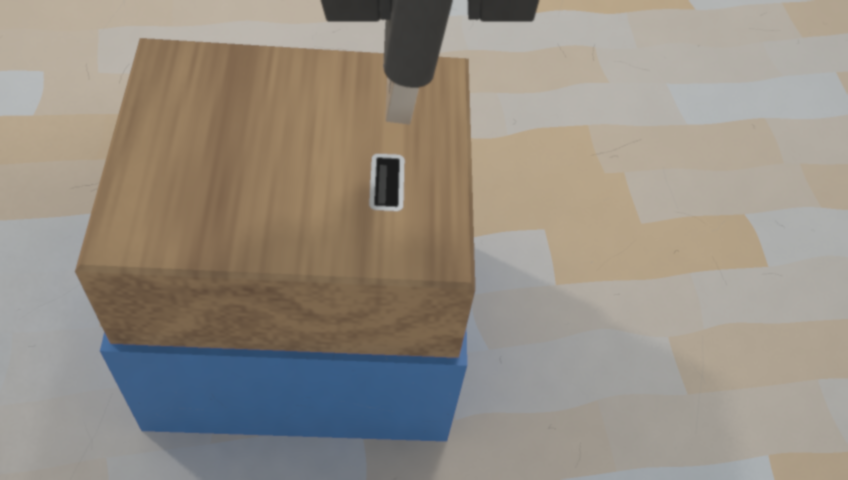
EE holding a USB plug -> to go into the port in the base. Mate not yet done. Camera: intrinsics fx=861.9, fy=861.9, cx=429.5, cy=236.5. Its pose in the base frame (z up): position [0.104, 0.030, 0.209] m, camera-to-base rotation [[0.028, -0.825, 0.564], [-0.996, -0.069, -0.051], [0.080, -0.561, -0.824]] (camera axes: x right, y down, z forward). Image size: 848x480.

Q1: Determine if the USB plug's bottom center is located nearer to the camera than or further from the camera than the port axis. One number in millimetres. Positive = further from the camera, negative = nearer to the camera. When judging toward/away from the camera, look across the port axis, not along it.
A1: 3

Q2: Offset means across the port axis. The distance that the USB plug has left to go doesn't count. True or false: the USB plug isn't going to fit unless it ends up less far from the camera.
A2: True

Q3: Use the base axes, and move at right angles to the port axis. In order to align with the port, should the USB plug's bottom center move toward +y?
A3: Yes

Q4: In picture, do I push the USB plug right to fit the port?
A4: No

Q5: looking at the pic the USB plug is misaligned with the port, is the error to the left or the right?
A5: to the right

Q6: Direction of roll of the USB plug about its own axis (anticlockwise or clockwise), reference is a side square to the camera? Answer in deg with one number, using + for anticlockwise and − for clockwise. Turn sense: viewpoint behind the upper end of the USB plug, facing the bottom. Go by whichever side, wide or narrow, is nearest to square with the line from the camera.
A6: 8

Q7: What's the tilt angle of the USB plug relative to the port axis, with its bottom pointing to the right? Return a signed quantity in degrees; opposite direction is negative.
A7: -6

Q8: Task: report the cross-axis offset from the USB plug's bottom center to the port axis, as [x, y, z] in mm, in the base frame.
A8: [-3.2, 1.0, 0.0]

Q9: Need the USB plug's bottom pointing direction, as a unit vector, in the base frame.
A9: [0.00, 0.10, -1.00]

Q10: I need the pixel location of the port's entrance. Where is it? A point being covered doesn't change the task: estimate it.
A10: [387, 181]

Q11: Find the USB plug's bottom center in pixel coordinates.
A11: [398, 99]

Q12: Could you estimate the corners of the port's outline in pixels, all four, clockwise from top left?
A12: [376, 157], [400, 158], [398, 207], [373, 206]

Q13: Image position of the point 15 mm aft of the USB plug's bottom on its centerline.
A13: [411, 37]

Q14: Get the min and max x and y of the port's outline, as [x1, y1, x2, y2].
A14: [373, 157, 400, 207]

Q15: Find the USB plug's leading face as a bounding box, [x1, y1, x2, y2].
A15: [385, 73, 411, 125]

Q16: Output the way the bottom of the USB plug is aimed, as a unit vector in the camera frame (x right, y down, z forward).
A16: [-0.18, 0.55, 0.81]

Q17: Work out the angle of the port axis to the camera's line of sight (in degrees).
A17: 38

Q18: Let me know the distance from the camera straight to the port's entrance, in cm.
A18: 17.2 cm

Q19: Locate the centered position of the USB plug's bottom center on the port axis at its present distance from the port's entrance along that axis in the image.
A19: [391, 111]

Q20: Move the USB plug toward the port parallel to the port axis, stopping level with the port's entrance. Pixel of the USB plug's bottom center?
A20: [393, 169]
